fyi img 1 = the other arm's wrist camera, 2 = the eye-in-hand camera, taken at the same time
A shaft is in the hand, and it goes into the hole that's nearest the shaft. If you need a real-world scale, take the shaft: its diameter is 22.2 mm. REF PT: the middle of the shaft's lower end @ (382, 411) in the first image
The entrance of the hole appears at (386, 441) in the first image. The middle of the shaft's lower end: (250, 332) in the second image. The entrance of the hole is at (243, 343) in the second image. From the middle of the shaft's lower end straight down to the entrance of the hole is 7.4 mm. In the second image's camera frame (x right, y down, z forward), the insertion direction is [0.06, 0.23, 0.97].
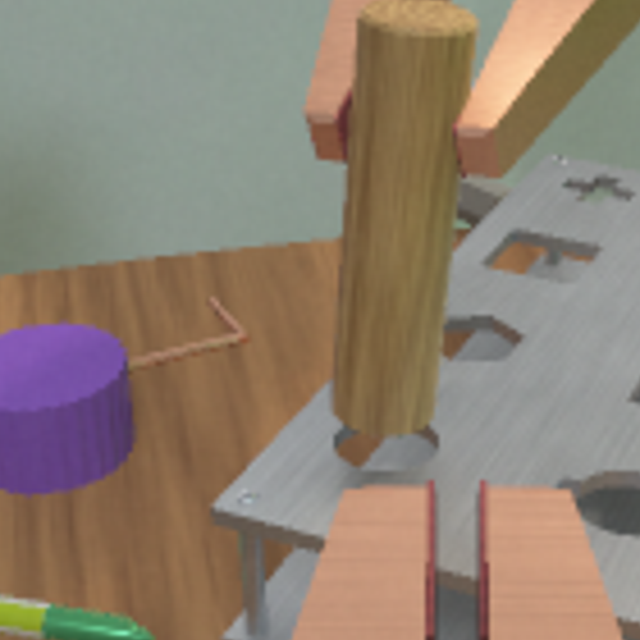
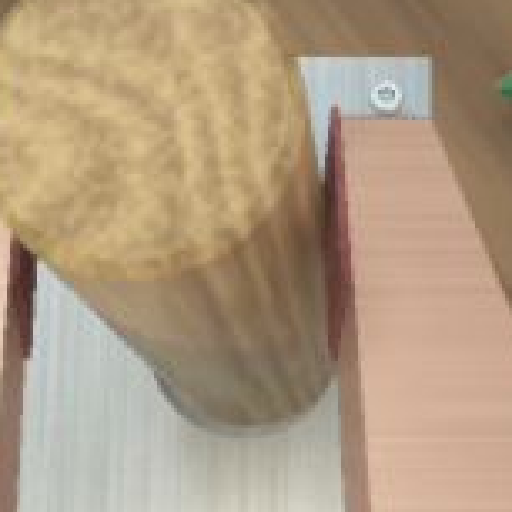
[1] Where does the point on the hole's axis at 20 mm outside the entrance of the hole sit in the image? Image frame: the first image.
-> (386, 360)
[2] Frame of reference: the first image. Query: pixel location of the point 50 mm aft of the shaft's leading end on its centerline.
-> (401, 196)
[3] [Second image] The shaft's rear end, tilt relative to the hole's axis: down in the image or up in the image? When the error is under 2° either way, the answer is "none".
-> none
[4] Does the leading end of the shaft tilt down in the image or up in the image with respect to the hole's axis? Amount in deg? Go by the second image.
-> Up, 1°
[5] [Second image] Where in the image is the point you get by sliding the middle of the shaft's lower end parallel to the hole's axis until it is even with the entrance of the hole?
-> (251, 343)
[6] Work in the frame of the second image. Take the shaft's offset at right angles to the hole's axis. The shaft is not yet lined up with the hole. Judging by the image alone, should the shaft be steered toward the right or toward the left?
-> Toward the left
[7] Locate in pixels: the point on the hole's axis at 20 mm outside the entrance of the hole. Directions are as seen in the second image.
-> (239, 310)
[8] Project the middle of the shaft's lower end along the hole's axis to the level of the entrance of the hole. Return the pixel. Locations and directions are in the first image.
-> (382, 440)
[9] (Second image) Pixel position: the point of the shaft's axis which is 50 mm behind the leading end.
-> (200, 237)
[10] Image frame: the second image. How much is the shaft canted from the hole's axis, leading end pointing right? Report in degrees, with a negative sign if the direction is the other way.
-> 4
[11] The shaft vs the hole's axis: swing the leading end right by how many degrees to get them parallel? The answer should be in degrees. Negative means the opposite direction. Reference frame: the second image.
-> -4
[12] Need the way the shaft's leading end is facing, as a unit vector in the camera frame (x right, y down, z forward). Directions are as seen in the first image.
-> [-0.10, 0.77, 0.63]
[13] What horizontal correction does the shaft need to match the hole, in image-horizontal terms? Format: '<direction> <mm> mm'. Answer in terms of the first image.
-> right 1 mm
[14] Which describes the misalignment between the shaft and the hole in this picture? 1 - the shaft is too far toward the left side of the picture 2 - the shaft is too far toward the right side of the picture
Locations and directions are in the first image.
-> 1
